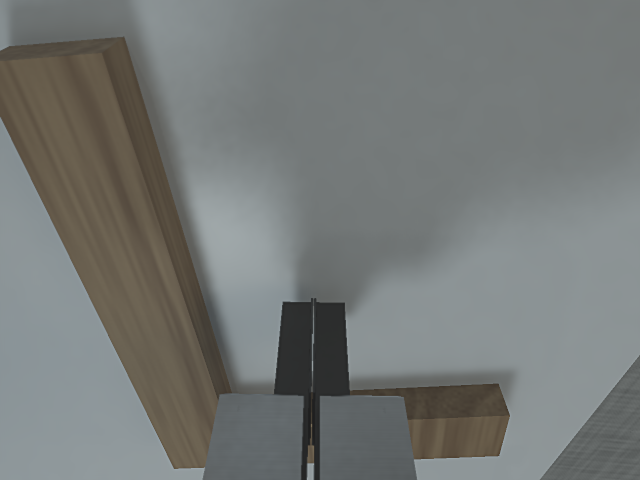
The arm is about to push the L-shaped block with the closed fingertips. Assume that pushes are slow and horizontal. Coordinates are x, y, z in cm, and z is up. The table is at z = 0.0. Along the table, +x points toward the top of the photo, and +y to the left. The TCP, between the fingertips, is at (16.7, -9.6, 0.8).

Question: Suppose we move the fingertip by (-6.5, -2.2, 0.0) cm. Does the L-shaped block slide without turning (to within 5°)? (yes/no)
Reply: no

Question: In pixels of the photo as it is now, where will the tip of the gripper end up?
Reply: (374, 449)

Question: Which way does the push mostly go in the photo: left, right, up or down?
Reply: down

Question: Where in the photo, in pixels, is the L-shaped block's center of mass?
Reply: (249, 363)

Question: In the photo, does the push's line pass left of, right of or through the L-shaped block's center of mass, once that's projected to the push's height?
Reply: Right of it
